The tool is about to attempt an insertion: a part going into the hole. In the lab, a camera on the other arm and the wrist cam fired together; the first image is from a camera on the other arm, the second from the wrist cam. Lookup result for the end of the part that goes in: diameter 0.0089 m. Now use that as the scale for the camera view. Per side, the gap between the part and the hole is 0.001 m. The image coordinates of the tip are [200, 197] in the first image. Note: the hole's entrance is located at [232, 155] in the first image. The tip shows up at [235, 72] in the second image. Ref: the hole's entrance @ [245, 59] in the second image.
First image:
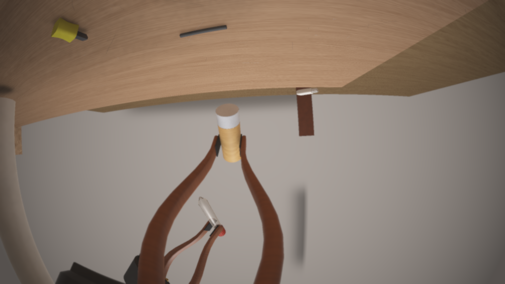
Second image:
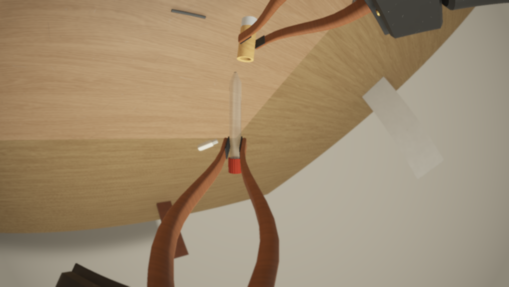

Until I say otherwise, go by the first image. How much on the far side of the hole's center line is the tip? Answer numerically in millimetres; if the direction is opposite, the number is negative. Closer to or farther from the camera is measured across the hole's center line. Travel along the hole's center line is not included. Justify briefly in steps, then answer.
The first image: tip at [200, 197], hole at [232, 155]
The second image: tip at [235, 72], hole at [245, 59]
Let g be the gap along the axis, d the offset away from the first image's camera, and s the offset to the right in the first image
s ≈ -36.0 mm
In the first image it looks 32.7 mm out along the axis: 0.69 g - 0.72 d - 0.11 s = 32.7
In the second image it looks 10.4 mm out along the axis: 0.94 g + 0.18 d + 0.28 s = 10.4
Solving: g = 24.9 mm, d = -16.1 mm
=> -16.1
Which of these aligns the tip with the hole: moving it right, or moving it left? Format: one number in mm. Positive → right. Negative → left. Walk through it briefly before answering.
Tip at [200, 197], hole at [232, 155]
Gap along the axis ≈ 24.6 mm
Pushed straight in, it lands at [193, 181]
Its miss has a component of 45.1 px left
Scale that way ≈ 1.26 px/mm
Offset = 45.1 / 1.26 = 35.8 mm
=> 35.8
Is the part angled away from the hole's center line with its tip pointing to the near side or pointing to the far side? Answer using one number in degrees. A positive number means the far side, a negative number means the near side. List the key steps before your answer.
Tip at [200, 197]
50 mm back along its center line: [215, 222]
If it were straight, that would be at [211, 221]
The difference has a component of 2.2 px to the near side
At about 0.84 px/mm, that's 2.2 / 0.84 = 2.6 mm
Its rear end leans asin(2.6 / 50) = 3° that way, so its tip points to the far side
=> 3
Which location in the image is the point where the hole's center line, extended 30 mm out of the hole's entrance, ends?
[235, 176]
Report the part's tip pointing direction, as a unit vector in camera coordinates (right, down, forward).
[-0.11, -0.75, -0.65]
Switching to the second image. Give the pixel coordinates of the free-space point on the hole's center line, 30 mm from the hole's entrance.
[242, 89]
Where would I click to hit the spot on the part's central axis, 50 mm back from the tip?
[235, 138]
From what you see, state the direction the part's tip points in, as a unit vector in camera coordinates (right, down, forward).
[0.00, -1.00, -0.10]
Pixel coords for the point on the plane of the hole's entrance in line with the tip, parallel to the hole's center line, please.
[238, 42]
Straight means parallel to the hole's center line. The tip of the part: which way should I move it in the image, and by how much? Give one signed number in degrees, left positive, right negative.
-5°
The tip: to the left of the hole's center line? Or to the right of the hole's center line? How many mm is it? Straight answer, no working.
left, 7.0 mm
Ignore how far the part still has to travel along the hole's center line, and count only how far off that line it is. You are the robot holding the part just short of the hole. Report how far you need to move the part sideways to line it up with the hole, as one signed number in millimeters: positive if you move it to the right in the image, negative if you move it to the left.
+7.0 mm
